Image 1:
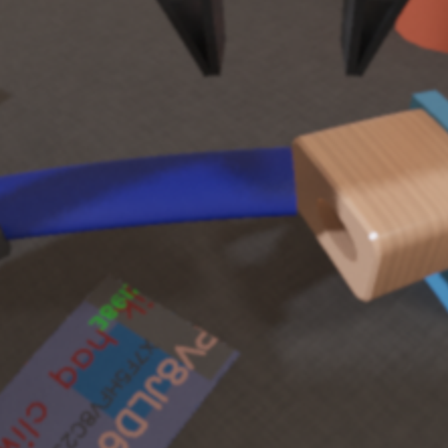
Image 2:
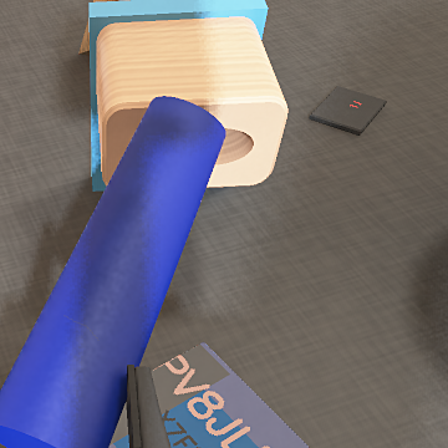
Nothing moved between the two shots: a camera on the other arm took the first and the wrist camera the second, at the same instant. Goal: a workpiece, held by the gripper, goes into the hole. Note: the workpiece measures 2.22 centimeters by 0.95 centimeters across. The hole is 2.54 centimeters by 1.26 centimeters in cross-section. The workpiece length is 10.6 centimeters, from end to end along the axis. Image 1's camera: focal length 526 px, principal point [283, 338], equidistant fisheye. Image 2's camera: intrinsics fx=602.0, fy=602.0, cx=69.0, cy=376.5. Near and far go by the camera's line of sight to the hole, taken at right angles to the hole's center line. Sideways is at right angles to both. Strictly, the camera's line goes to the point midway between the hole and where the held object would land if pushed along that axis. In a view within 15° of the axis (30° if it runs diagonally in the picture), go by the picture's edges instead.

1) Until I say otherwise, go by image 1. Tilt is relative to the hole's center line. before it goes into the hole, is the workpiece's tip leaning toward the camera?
yes
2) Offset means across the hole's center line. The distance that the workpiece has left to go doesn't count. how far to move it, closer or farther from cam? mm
farther, 5.4 mm
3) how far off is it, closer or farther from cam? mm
closer, 5.4 mm
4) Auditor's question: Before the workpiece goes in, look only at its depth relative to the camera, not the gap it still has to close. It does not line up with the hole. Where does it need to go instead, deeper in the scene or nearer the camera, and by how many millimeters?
Deeper in the scene, 5.4 mm
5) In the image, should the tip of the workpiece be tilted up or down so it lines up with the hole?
up
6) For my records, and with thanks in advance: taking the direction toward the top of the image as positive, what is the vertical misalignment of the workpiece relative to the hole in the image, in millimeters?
+17.7 mm
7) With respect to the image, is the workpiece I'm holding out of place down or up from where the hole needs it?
up
